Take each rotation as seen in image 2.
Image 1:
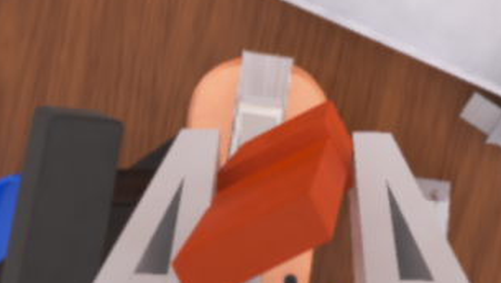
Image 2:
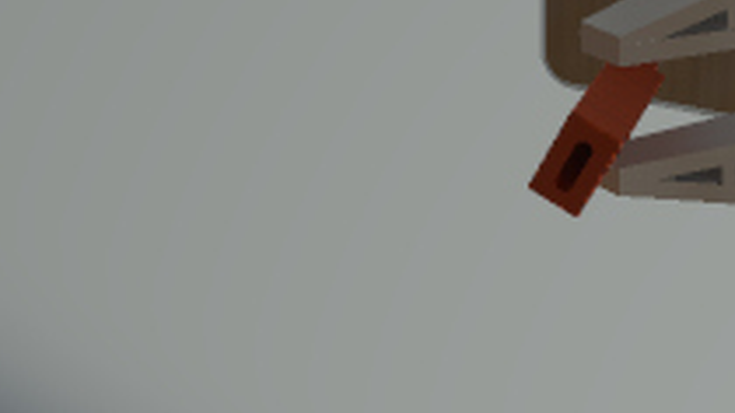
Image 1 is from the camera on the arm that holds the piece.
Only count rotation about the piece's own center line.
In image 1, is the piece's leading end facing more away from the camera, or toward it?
Away
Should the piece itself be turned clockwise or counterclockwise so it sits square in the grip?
Counterclockwise
